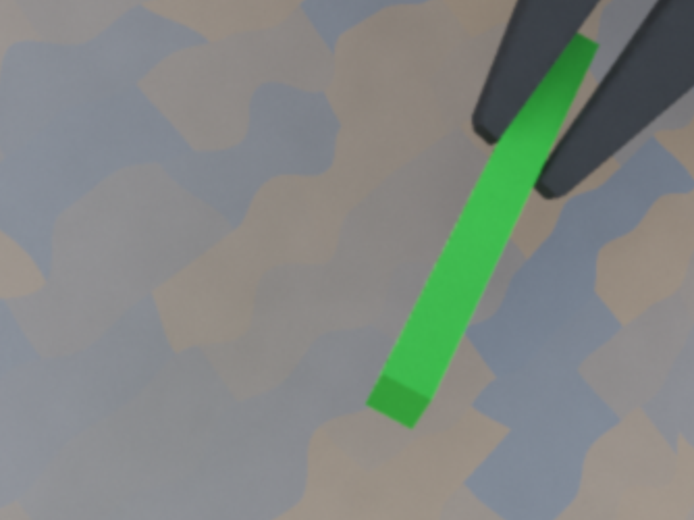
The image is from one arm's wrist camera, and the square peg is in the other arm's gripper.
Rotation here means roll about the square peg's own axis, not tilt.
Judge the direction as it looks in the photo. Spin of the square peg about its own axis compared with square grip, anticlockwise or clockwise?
Anticlockwise

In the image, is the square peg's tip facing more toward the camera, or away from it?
Toward
